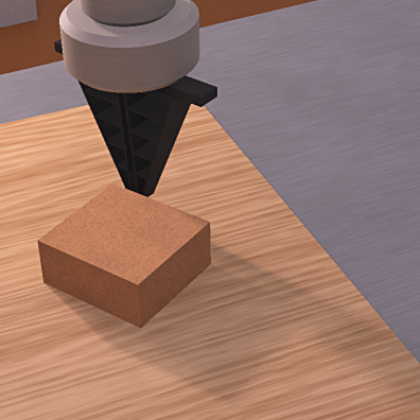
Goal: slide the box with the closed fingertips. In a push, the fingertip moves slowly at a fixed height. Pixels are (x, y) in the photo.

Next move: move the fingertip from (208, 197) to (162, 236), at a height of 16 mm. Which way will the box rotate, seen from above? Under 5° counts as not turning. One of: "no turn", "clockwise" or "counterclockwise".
clockwise
